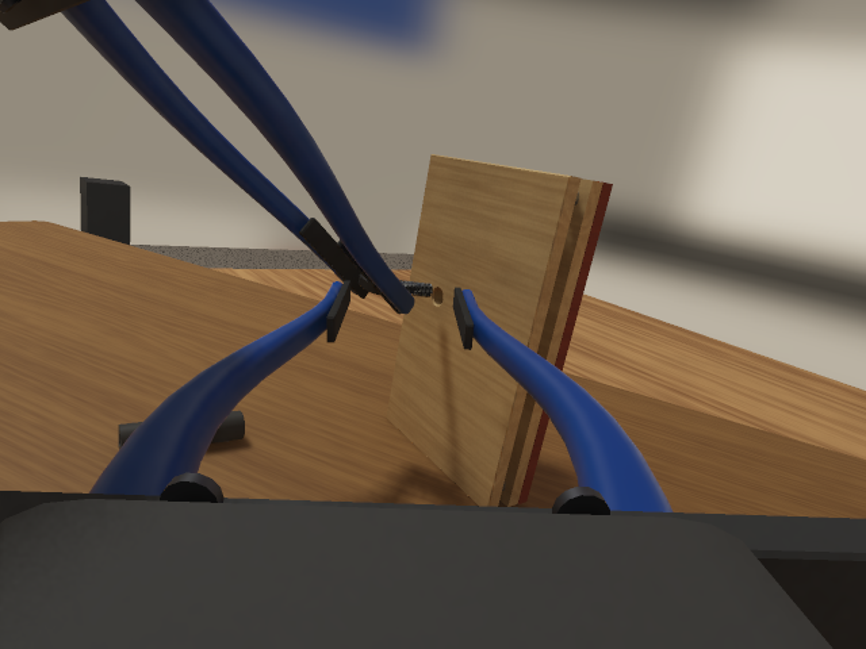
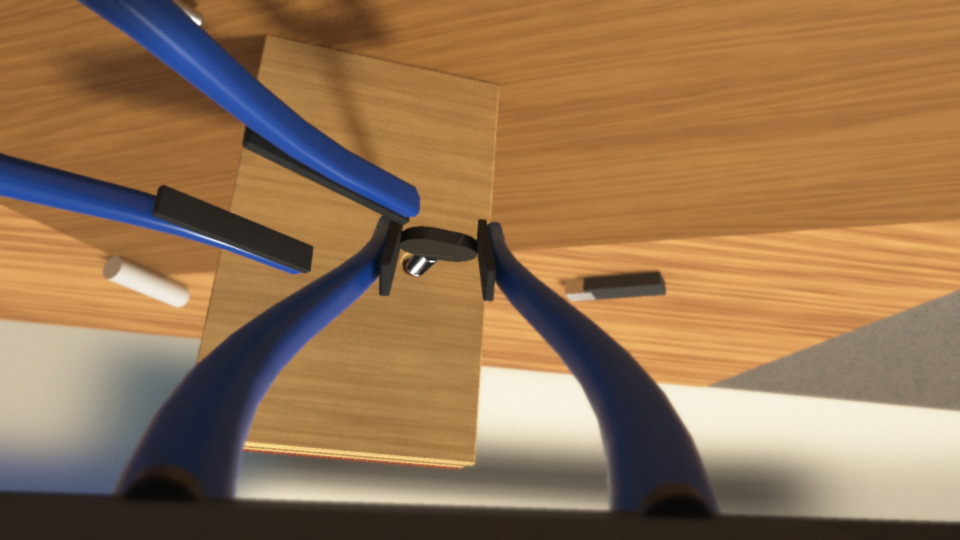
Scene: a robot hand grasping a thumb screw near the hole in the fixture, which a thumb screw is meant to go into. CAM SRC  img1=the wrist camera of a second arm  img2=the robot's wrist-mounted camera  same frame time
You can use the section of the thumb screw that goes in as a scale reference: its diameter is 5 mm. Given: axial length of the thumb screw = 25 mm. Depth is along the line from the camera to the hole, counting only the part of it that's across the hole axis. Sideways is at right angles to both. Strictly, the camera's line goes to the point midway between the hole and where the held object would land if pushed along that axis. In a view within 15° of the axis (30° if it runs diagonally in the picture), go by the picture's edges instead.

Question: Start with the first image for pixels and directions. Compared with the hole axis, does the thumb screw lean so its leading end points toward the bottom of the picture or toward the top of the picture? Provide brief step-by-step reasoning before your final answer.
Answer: Leading end at x=429, y=290
20 mm back along its center line: x=377, y=284
If it were straight, that would be at x=379, y=289
The difference has a component of 5.0 px toward the top of the picture
At about 3.08 px/mm, that's 5.0 / 3.08 = 1.6 mm
Its back end leans asin(1.6 / 20) = 5° that way, so its leading end points toward the bottom of the picture
Answer: Down
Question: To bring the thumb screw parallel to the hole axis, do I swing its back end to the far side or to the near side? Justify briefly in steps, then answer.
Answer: If it were straight, the thumb screw would be seen about 54° from end-on
It's seen about 59° from end-on
Its back end leans 59 - 54 = 5° to the far side, so its leading end points to the near side
Answer: Near side
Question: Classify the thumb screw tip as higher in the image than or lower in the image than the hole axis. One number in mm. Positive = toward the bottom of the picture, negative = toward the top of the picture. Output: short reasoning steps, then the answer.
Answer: Leading end at x=429, y=290, hole at x=437, y=296
Gap along the axis ≈ 3.8 mm
Pushed straight in, it lands at x=438, y=290
Its miss has a component of 6.1 px toward the top of the picture
Scale that way ≈ 2.85 px/mm
Offset = 6.1 / 2.85 = 2.1 mm
Answer: -2.1
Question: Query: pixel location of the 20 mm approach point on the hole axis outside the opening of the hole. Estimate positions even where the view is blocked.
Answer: x=388, y=296
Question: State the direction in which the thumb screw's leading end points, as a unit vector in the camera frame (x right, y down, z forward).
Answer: [0.85, 0.06, 0.52]
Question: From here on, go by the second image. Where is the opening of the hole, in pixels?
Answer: x=413, y=263
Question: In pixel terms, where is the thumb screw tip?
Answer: x=415, y=266
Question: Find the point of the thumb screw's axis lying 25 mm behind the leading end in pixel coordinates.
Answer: x=447, y=236
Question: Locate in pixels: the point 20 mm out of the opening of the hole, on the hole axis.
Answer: x=429, y=234
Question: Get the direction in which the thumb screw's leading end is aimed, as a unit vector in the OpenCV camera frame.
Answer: [-0.35, 0.25, 0.90]
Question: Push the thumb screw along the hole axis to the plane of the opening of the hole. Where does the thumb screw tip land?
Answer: x=413, y=271
